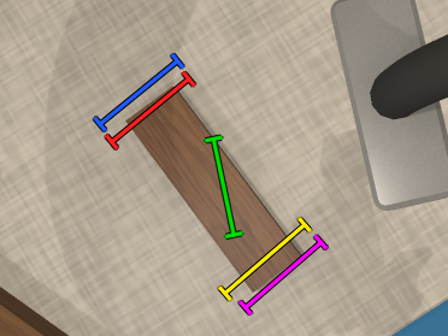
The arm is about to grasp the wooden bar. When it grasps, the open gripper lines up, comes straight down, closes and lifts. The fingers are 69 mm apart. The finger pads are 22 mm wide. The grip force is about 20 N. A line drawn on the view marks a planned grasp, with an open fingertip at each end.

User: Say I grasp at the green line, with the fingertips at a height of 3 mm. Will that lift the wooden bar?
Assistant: No
